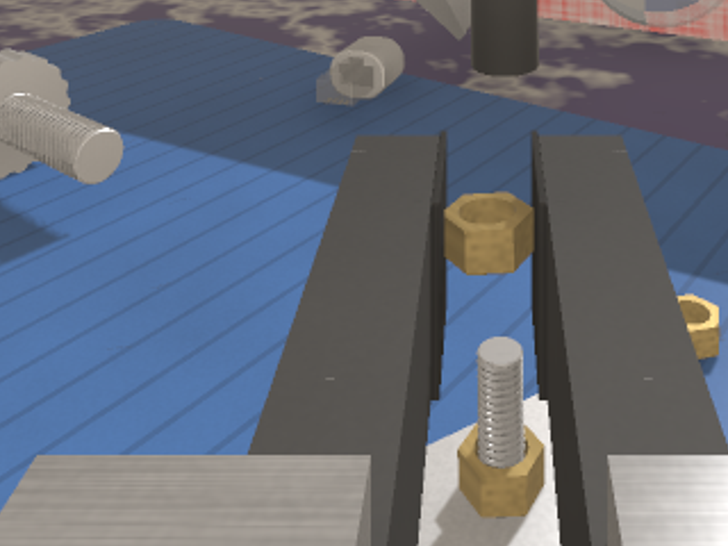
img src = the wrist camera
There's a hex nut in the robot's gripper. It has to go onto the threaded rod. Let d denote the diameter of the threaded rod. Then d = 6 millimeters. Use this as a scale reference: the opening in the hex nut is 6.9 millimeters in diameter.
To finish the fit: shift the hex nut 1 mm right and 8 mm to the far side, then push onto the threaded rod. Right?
No. Swing the hex nut's upper end 2° to the near side, pivoting on its bottom. Then make that move, and slide it straight on.
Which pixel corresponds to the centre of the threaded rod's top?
(500, 350)
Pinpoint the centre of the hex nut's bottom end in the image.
(488, 254)
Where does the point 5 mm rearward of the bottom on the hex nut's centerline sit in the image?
(487, 211)
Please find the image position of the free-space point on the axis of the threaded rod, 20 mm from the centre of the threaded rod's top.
(498, 192)
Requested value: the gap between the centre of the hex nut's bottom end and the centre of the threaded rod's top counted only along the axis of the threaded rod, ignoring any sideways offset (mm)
16 mm
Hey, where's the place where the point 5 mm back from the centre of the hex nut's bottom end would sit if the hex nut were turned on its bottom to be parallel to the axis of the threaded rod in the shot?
(488, 212)
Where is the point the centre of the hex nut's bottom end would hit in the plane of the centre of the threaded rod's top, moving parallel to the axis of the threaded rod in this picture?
(490, 393)
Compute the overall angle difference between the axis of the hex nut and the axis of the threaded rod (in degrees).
2°
